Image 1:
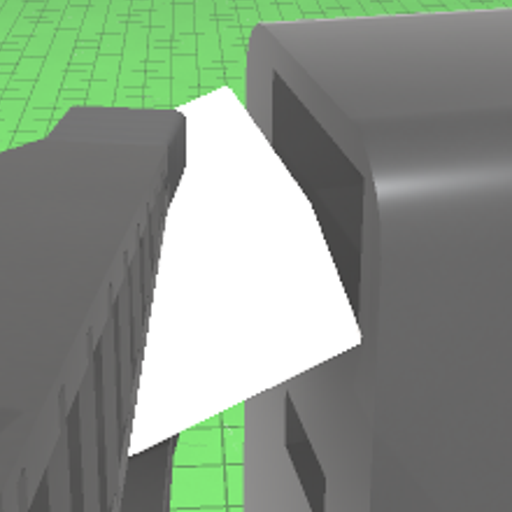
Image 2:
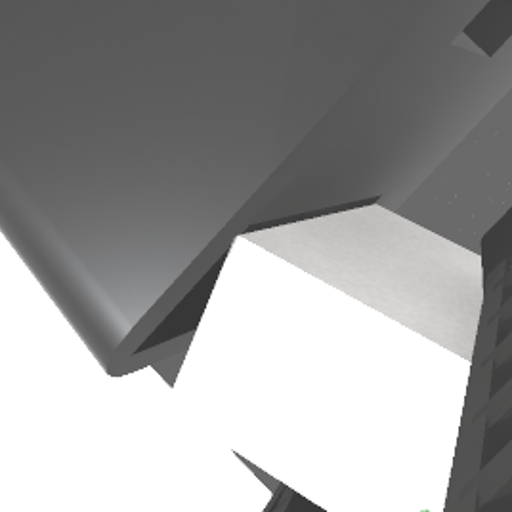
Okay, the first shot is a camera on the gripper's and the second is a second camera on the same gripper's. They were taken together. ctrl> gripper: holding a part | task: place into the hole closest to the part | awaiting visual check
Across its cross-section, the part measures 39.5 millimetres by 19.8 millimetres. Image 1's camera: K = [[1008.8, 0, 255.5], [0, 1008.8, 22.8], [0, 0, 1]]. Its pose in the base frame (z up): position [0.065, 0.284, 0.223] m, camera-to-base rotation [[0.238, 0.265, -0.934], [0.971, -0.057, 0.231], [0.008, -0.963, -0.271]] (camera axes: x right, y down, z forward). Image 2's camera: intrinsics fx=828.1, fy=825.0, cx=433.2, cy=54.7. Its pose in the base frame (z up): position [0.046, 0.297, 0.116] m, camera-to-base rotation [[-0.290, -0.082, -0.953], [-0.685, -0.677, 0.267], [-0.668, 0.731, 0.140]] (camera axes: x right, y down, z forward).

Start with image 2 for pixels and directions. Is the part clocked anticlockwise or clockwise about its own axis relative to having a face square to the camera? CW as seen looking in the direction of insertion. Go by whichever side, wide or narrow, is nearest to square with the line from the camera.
Anticlockwise

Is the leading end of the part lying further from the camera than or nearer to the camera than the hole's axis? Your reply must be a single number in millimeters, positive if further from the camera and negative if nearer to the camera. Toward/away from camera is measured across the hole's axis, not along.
-2.2

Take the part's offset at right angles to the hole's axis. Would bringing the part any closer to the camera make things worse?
Yes

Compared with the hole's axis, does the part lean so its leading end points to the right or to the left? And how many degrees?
18.3° left

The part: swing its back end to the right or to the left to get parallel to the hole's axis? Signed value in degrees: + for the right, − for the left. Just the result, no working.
-18.3

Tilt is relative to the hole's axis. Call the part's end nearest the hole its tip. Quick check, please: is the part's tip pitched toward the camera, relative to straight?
No

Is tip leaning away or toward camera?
away

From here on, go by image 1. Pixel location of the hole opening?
x=310, y=187

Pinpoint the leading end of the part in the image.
x=288, y=198

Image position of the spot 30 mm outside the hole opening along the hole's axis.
x=83, y=209

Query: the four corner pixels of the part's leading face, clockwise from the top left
x=230, y=89, x=309, y=202, x=361, y=335, x=273, y=195

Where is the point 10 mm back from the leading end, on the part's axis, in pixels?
x=218, y=230

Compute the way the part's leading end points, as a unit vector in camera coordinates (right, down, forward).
[0.91, -0.40, 0.13]

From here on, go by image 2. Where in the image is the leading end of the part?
x=287, y=286

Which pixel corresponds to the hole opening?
x=277, y=262

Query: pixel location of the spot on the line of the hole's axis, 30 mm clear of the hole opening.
x=433, y=445

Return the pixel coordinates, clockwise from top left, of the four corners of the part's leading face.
x=234, y=237, x=371, y=205, x=323, y=320, x=168, y=399

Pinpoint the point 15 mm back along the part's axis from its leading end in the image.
x=388, y=342

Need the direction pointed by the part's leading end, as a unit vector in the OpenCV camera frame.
[-0.87, -0.37, 0.31]

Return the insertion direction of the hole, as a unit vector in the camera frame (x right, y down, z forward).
[-0.69, -0.68, 0.27]

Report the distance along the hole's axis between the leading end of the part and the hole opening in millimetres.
3.7 mm

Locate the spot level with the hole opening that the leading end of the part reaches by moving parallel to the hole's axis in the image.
x=268, y=264

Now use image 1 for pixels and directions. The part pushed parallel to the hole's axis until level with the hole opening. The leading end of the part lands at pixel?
x=315, y=195

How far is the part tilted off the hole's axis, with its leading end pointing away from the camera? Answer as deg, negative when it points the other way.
-8.9

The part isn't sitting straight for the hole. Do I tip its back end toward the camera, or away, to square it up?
Toward
